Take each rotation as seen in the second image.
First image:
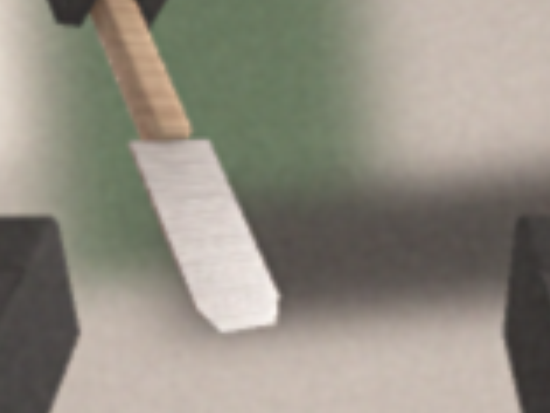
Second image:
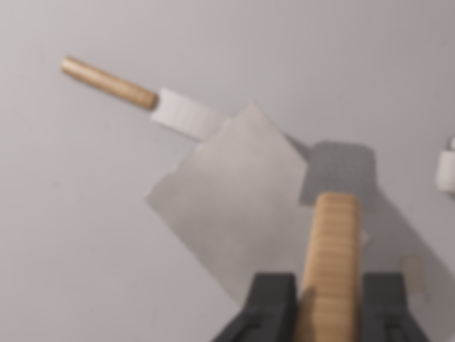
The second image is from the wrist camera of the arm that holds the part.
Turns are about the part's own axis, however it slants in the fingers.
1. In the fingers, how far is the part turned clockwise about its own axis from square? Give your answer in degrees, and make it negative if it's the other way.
6
